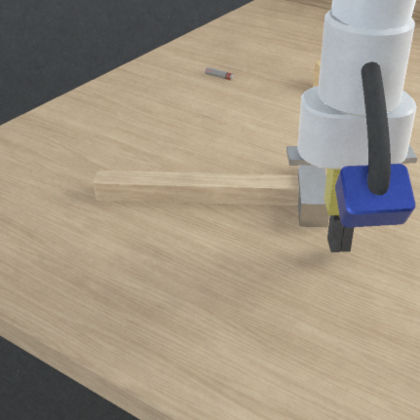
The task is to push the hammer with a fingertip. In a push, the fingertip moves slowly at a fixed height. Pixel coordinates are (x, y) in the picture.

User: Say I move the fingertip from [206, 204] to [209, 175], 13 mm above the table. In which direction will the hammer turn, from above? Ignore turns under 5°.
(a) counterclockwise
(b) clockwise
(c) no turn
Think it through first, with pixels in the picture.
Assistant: In the picture, it goes mostly up.
The center of mass is at [298, 189].
The push's line passes left of the center of mass.
Pushing up, left of the center of mass, turns it clockwise.
Answer: b
